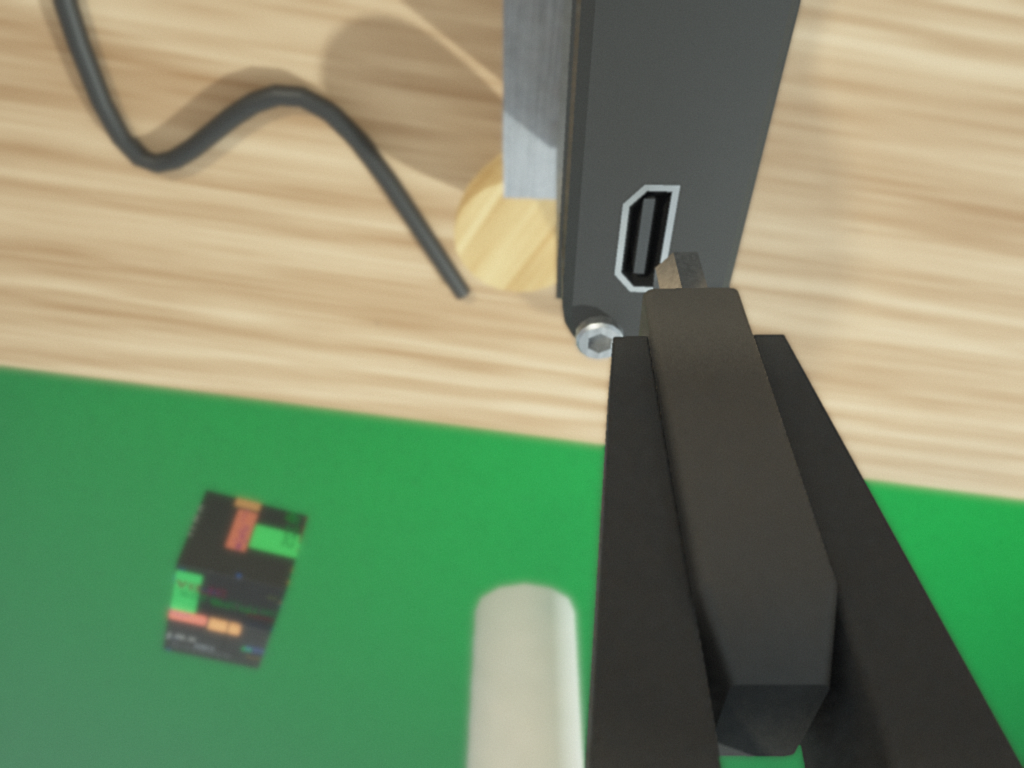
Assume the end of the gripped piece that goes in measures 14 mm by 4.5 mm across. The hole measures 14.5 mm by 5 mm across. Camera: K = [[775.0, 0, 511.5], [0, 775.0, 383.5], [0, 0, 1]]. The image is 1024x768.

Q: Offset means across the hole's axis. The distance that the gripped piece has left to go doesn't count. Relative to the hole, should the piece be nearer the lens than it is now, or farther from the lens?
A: Nearer
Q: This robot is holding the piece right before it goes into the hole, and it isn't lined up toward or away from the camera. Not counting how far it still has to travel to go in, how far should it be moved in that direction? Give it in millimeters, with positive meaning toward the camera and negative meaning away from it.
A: +1.6 mm
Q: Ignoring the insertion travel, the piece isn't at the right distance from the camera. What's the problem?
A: It's too far from the camera.
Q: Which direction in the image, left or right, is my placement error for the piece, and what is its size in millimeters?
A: Right, 2.0 mm
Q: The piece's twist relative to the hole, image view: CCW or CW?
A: CCW
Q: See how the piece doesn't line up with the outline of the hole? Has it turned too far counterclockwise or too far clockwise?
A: counterclockwise
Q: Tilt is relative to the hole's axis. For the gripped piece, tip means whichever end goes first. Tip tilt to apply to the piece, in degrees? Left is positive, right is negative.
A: -2°
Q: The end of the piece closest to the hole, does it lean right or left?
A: It leans left.
